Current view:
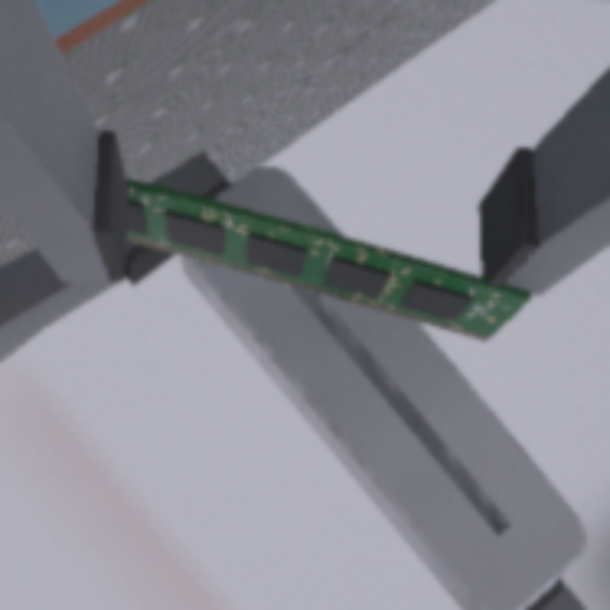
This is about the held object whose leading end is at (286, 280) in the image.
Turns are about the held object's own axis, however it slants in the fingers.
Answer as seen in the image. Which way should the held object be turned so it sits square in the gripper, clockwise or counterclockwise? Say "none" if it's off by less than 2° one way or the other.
counterclockwise

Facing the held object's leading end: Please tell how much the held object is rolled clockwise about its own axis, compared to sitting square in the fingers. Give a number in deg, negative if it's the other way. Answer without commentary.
-15

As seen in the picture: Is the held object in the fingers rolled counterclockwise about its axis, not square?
no

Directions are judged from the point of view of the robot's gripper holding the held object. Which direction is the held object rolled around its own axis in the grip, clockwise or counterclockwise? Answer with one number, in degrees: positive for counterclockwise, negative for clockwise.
-15
